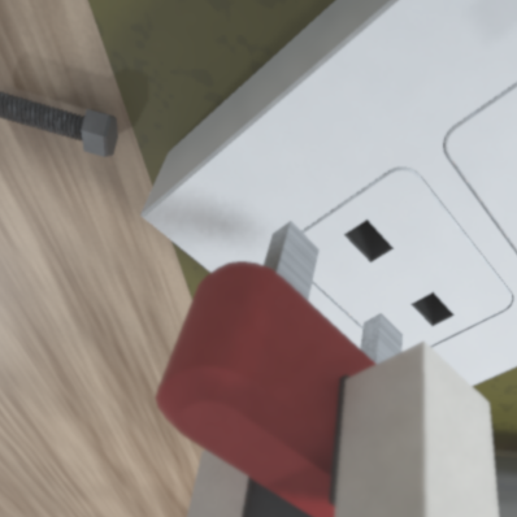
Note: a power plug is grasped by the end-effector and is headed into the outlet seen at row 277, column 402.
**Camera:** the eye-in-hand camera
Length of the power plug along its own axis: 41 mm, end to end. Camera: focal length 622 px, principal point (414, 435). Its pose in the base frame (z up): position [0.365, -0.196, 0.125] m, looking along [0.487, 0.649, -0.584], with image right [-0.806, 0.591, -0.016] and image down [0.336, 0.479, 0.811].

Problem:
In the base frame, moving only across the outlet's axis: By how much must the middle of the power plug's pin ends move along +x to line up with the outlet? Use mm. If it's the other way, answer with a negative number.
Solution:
2.0

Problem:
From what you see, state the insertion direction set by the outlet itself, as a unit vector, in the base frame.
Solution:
[0.00, 0.00, -1.00]

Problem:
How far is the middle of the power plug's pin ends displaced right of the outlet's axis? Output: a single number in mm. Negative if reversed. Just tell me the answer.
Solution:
-10.9

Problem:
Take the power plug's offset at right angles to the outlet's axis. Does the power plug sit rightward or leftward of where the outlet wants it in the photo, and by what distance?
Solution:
Leftward, 10.9 mm

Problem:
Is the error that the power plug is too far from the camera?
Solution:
No

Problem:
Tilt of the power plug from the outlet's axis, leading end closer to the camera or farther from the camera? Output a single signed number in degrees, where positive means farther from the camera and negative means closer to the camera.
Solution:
2

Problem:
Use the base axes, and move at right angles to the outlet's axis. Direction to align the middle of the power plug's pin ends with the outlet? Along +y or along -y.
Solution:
+y

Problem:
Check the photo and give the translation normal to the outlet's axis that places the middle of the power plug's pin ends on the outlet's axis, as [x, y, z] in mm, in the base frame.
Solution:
[2.0, 18.3, 0.0]

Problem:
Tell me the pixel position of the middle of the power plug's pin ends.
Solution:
(343, 286)

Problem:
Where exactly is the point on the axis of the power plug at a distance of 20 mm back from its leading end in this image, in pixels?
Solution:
(328, 372)

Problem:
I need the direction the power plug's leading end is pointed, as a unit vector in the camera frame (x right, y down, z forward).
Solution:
[0.04, -0.79, 0.61]

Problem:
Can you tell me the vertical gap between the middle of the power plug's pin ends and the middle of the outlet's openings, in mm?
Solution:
21.2

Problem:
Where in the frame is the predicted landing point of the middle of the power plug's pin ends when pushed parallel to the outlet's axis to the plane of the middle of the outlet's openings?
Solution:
(352, 210)

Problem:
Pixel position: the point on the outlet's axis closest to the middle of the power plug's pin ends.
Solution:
(399, 352)
